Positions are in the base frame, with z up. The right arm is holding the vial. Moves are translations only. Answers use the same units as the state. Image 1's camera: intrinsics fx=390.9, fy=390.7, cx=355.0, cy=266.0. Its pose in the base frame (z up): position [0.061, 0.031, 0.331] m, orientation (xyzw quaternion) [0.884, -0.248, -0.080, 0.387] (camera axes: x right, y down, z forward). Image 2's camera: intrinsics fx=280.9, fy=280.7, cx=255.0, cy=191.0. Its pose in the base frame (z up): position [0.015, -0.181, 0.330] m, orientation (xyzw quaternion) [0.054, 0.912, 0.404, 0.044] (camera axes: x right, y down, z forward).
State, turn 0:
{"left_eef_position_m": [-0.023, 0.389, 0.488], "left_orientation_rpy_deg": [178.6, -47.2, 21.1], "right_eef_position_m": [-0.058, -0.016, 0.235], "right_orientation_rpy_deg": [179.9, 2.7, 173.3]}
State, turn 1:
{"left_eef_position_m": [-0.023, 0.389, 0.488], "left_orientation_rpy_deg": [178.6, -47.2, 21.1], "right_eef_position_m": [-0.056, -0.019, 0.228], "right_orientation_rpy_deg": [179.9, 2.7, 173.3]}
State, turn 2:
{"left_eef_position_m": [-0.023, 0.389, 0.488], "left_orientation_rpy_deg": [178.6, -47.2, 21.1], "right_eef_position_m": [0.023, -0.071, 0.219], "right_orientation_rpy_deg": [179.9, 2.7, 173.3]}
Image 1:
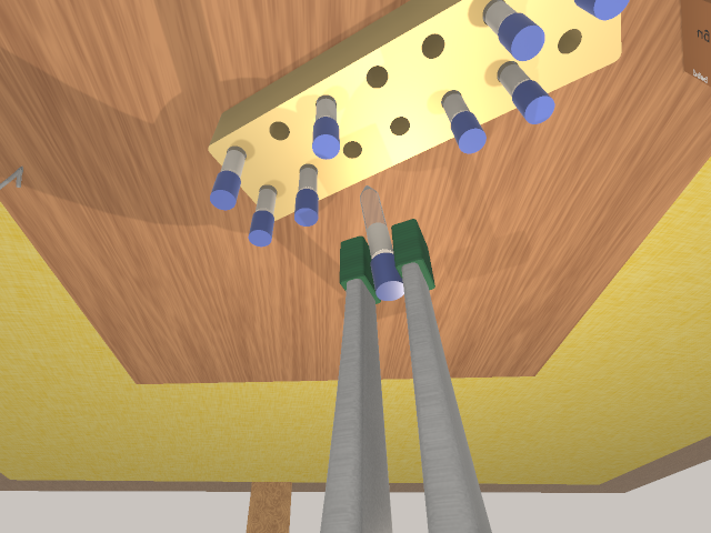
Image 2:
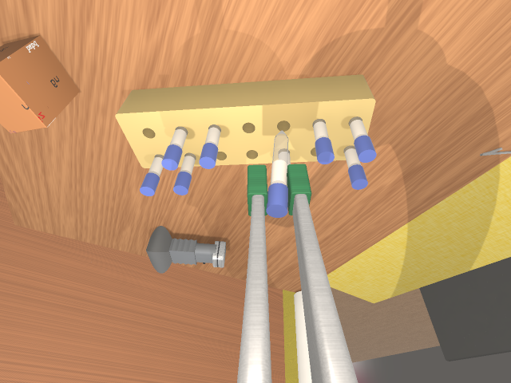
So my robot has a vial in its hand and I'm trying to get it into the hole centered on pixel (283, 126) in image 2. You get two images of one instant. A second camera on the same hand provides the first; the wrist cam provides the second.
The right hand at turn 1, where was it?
[-0.056, -0.019, 0.228]
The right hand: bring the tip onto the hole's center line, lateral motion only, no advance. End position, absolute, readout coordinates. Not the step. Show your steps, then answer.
Now at [0.023, -0.071, 0.219]
Move by [-0.001, 0.010, 0.000]
x: 0.023 - 0.001 = 0.022
y: -0.071 + 0.010 = -0.061
z: 0.219 + 0.000 = 0.219
=> [0.022, -0.061, 0.219]
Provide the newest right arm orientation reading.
[179.9, 2.7, 173.3]
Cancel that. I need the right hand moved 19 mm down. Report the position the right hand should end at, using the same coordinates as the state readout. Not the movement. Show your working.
Now at [0.023, -0.071, 0.219]
Move by [0.000, 0.000, -0.019]
x: 0.023 + 0.000 = 0.023
y: -0.071 + 0.000 = -0.071
z: 0.219 - 0.019 = 0.200
=> [0.023, -0.071, 0.200]
